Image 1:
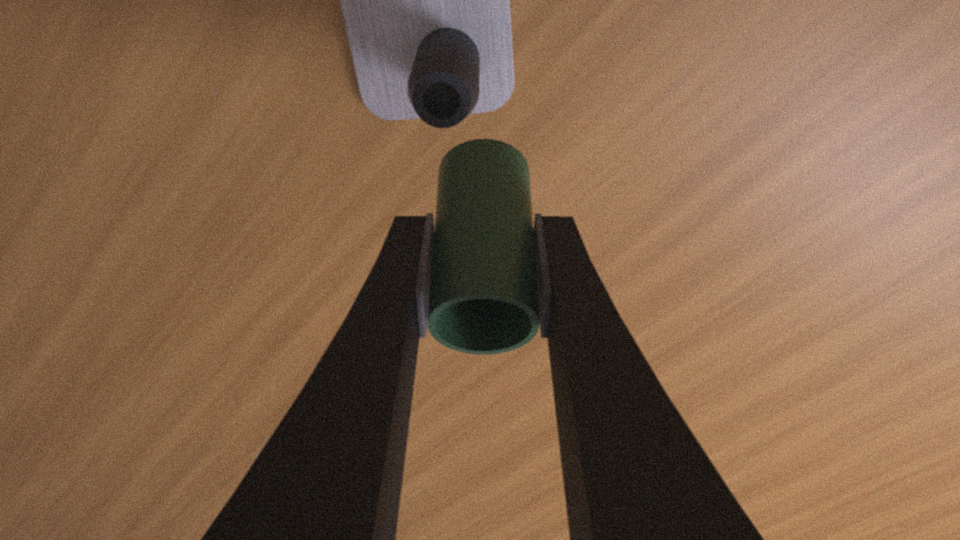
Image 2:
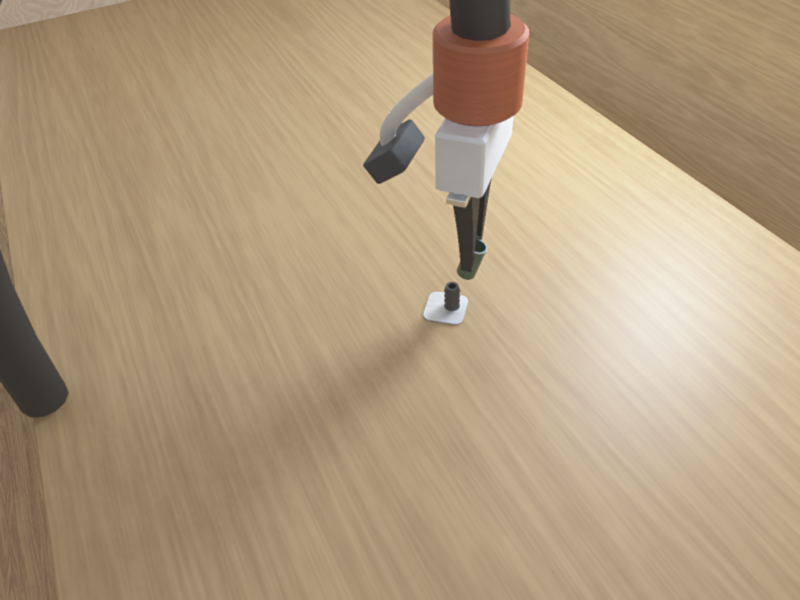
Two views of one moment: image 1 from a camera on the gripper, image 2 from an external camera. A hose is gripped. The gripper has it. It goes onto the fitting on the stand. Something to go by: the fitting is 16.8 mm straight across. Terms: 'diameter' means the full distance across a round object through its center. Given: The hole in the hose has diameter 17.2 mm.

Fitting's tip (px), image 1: (441, 100)
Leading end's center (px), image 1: (484, 173)
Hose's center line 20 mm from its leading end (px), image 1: (483, 243)
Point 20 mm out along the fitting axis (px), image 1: (435, 137)
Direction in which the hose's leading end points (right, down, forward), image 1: [0.01, -0.79, 0.61]
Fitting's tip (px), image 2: (452, 285)
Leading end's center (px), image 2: (465, 272)
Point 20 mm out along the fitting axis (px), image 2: (452, 271)
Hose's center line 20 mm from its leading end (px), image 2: (471, 259)
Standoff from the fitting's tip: 13 mm
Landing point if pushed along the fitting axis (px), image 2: (465, 282)
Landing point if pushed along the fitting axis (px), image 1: (484, 147)

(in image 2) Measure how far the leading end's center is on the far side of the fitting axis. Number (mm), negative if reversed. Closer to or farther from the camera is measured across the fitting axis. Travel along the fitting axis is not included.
6

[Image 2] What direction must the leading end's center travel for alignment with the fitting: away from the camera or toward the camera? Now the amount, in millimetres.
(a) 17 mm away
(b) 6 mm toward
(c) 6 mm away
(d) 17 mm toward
b

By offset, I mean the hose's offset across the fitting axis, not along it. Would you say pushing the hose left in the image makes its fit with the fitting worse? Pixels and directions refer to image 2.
No

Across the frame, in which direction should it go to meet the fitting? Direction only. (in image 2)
left

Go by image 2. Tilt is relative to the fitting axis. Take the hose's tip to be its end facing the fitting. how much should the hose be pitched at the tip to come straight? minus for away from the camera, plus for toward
+5°

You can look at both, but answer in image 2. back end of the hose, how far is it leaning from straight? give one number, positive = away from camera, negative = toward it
-5°

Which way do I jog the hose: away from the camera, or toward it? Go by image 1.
toward

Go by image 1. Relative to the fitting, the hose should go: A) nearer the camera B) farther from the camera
A
